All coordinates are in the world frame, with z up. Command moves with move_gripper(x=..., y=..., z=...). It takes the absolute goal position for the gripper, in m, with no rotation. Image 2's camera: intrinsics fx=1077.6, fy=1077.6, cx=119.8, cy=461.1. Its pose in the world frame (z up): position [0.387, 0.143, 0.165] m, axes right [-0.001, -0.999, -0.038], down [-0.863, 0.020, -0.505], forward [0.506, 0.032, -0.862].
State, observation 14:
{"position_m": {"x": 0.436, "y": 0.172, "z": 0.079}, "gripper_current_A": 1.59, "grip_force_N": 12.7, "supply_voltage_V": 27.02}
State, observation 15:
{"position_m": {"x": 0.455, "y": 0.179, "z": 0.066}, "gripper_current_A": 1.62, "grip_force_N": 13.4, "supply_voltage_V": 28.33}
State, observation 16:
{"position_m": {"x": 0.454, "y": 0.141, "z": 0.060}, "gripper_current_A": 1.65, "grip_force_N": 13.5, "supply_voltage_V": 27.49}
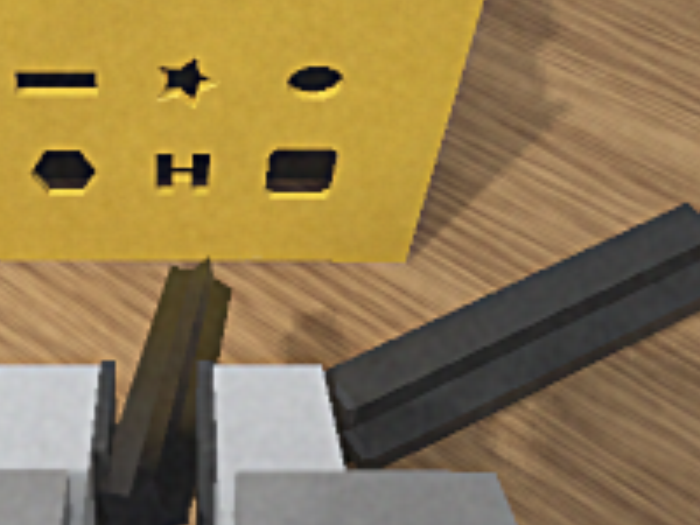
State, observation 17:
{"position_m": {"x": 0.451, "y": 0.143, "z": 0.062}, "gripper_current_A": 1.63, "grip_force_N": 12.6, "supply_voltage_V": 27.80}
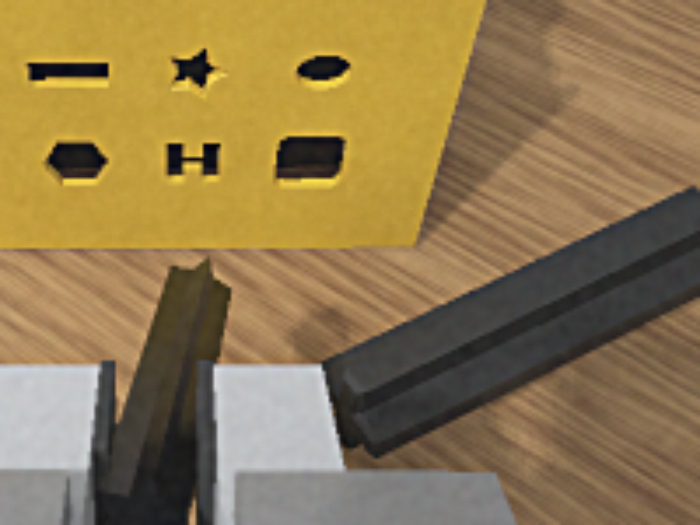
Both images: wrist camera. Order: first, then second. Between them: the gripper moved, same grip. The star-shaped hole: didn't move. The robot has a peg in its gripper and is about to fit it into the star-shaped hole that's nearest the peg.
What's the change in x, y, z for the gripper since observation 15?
{"x": -0.004, "y": -0.036, "z": -0.004}
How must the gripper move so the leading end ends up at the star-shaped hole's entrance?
move_gripper(x=0.496, y=0.142, z=0.062)
